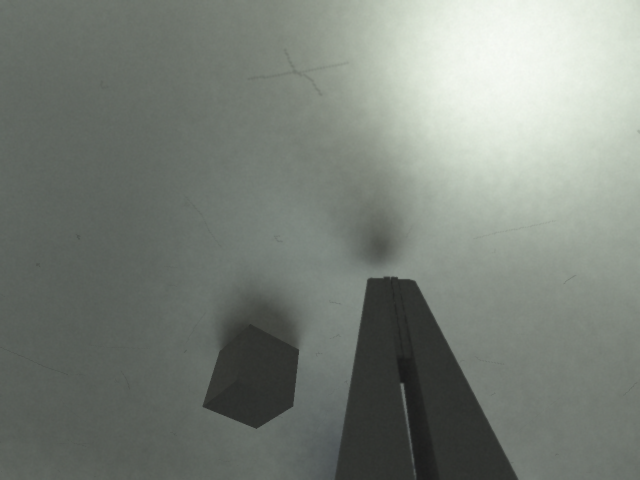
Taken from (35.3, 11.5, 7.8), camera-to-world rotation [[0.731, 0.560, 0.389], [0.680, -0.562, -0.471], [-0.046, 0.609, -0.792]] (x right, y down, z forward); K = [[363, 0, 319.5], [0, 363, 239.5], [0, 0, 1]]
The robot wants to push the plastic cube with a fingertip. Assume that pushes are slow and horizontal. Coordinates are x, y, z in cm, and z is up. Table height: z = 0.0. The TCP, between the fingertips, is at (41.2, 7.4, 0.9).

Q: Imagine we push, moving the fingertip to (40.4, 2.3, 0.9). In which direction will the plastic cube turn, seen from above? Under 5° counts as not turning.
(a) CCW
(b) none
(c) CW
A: a
